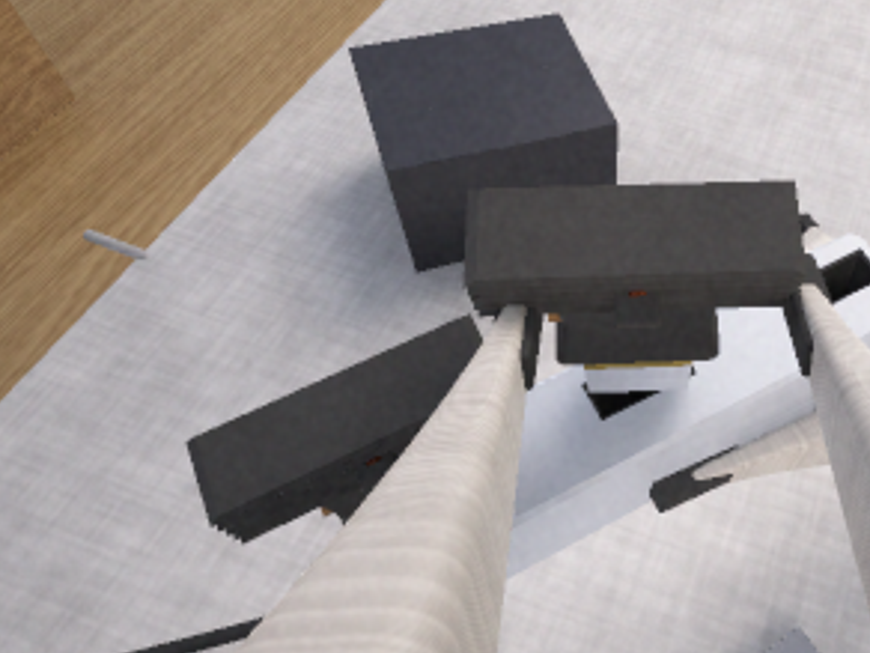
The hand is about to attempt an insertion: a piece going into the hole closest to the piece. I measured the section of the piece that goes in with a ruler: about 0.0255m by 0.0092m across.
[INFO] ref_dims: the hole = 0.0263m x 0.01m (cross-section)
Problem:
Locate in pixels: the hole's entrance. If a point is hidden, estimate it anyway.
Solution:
[639, 378]
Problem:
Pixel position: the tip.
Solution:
[638, 375]
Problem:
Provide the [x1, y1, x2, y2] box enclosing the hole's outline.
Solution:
[586, 343, 692, 416]
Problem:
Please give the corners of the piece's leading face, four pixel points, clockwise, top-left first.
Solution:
[591, 361], [683, 357], [685, 389], [591, 392]
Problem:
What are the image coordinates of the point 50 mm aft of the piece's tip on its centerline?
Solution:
[636, 291]
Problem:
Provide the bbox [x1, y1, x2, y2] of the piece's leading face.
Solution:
[591, 357, 685, 392]
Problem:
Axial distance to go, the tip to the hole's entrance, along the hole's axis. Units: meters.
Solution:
0.0021 m
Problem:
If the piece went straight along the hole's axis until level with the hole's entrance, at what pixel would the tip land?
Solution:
[638, 378]
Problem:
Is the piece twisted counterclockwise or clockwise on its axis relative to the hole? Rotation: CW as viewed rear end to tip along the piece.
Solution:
clockwise
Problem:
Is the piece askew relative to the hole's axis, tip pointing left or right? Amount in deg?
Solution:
left, 1°
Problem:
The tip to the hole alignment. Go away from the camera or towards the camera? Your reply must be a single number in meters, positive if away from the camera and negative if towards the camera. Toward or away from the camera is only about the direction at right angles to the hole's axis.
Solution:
-0.0001
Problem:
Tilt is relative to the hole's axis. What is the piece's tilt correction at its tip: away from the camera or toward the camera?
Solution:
The tip needs 8° toward the camera.
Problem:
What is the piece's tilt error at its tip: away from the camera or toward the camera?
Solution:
The tip is off by 8° away from the camera.
